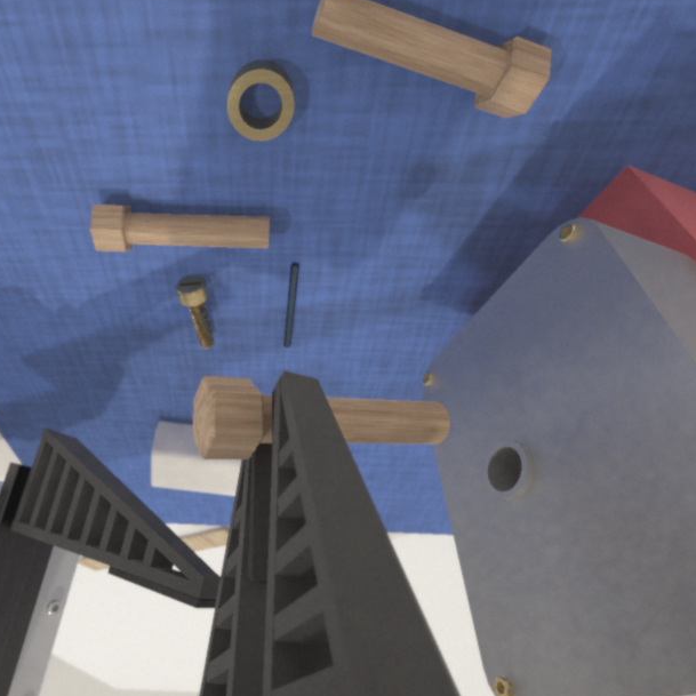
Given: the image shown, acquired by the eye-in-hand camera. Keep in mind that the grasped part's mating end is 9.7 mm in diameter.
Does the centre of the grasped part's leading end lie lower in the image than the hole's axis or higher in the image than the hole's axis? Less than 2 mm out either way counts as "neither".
Higher

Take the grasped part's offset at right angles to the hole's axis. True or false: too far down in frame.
False

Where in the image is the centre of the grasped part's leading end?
(434, 422)

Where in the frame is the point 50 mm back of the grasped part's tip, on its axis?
(228, 417)

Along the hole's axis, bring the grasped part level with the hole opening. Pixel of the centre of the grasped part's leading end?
(514, 443)

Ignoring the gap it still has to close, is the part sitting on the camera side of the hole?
Yes

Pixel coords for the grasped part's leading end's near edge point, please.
(449, 425)

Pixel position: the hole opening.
(503, 468)

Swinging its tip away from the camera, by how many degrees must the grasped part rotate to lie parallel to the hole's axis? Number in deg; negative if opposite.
-9

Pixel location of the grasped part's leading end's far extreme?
(420, 420)
